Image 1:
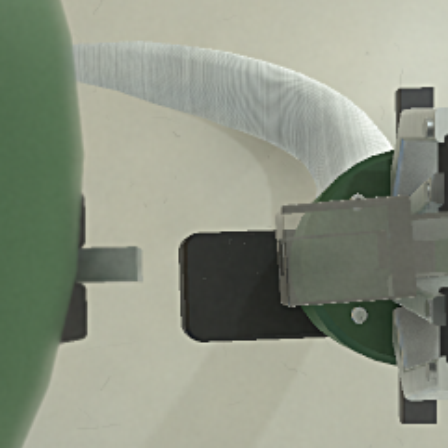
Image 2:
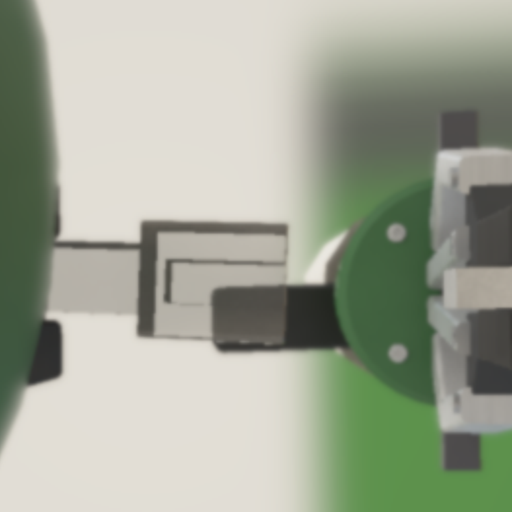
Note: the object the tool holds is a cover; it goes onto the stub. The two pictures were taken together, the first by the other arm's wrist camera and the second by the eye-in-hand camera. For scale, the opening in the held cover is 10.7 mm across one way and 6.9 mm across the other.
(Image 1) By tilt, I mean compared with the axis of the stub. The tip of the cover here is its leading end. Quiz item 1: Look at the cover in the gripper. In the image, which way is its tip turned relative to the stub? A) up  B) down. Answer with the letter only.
B
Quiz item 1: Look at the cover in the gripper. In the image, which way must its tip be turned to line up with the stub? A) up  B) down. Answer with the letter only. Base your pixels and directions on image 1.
A
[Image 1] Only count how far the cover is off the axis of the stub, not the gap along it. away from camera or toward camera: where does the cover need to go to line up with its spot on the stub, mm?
toward camera, 5.0 mm
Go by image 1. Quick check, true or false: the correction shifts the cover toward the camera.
True
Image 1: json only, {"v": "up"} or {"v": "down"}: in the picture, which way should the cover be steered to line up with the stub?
{"v": "down"}
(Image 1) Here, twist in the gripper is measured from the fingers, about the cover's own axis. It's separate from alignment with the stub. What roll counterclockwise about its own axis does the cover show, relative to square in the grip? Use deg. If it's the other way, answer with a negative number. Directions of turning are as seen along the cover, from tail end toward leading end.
0
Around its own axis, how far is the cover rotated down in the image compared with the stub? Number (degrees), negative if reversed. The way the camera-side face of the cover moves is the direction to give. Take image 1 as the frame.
1
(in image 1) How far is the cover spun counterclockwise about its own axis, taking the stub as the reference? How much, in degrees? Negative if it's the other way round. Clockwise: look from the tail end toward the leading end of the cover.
1
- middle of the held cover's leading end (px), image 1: (281, 257)
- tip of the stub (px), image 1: (139, 265)
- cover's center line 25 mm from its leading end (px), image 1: (417, 247)
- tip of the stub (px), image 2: (449, 288)
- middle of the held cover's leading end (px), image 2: (285, 285)
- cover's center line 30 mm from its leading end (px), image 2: (99, 279)
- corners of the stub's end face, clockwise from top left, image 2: (443, 270), (455, 268), (456, 308), (443, 308)
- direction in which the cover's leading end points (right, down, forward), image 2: [0.99, 0.04, -0.13]
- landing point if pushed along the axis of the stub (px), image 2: (456, 282)
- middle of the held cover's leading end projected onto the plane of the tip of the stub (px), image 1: (142, 261)
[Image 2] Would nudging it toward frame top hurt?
Yes
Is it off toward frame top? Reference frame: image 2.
Yes
